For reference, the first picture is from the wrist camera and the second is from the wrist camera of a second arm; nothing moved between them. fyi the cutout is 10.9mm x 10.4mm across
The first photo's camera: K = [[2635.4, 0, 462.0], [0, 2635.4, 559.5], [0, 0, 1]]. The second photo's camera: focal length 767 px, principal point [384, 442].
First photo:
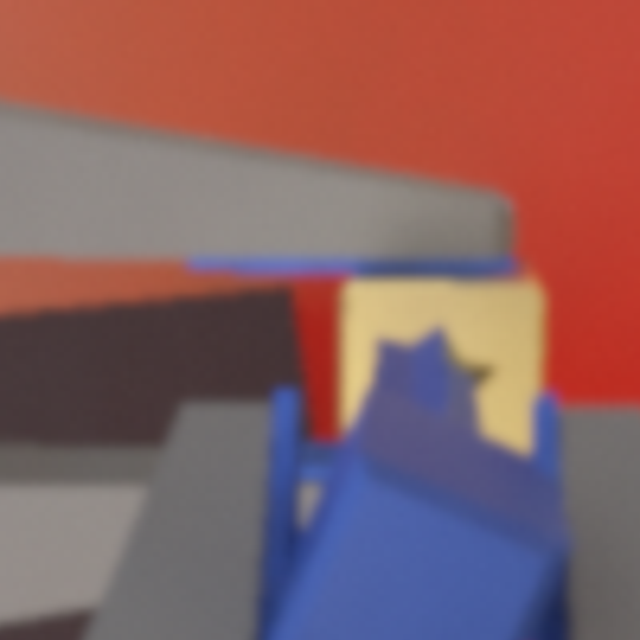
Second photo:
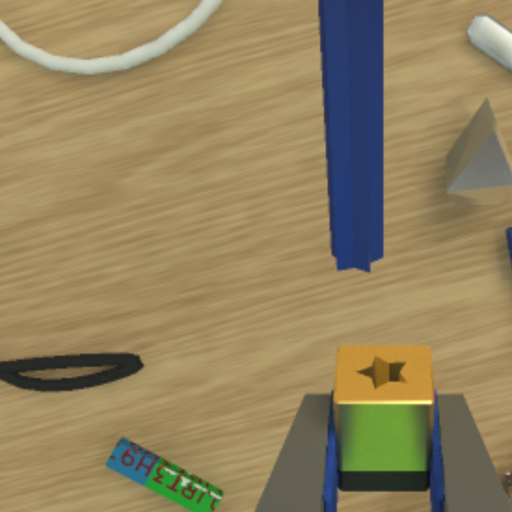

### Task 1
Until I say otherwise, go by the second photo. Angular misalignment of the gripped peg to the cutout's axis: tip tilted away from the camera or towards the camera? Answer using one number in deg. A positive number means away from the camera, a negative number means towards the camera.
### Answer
0.0

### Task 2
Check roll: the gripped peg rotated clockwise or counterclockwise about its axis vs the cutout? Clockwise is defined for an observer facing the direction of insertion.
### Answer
clockwise

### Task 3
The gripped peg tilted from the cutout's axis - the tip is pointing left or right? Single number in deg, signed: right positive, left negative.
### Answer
0.0

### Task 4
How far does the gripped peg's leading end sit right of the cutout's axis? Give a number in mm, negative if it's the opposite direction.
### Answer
-4.9

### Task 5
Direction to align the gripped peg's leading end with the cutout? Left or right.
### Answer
right

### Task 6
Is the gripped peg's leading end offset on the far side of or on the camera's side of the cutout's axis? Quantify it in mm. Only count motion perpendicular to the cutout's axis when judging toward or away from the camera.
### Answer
camera's side, 2.2 mm

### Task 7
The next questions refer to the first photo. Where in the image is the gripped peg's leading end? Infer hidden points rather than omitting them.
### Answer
[418, 374]

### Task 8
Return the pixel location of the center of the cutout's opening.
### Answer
[442, 386]

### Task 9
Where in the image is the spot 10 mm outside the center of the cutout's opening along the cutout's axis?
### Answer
[443, 401]

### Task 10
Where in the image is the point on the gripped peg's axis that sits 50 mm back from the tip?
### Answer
[419, 478]

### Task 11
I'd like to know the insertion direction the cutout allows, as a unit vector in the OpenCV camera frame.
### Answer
[-0.02, -0.21, 0.98]

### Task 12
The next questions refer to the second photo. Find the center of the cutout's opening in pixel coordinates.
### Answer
[384, 371]

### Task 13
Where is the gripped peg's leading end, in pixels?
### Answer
[356, 260]

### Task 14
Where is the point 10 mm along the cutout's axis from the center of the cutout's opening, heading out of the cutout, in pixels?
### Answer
[384, 330]

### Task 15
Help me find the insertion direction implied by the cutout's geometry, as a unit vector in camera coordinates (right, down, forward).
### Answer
[0.00, 0.73, 0.68]

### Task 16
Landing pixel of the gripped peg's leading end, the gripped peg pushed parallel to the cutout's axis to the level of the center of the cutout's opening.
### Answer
[359, 379]

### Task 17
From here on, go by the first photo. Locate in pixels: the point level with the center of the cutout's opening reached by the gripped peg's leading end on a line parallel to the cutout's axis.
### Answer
[418, 335]

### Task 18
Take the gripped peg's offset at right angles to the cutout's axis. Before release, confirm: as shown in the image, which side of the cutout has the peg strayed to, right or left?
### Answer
Left
